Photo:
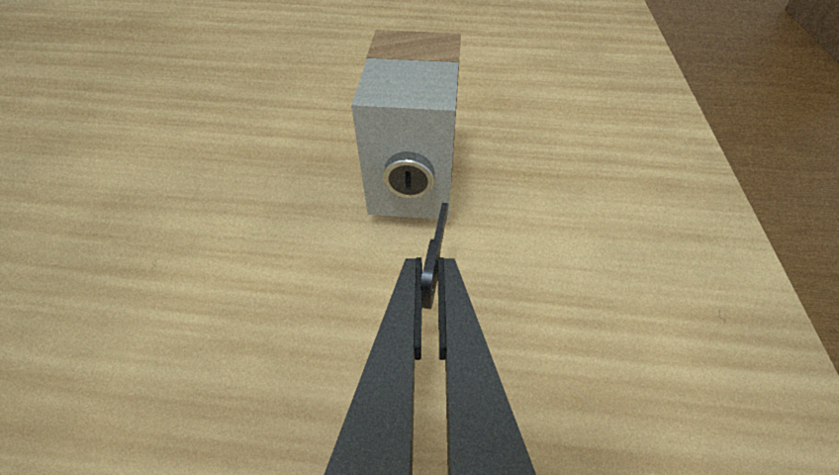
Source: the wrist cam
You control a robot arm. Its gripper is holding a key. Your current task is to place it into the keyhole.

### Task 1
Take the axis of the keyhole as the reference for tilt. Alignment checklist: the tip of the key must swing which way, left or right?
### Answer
left
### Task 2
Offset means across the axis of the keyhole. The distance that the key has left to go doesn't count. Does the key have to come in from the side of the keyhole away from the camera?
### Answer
No
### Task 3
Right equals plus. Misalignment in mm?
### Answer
14 mm
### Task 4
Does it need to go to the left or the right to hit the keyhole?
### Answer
left
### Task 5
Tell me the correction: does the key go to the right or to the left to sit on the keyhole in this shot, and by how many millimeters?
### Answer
To the left, 14 millimeters
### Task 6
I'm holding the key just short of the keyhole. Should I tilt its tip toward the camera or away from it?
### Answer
Away from the camera.
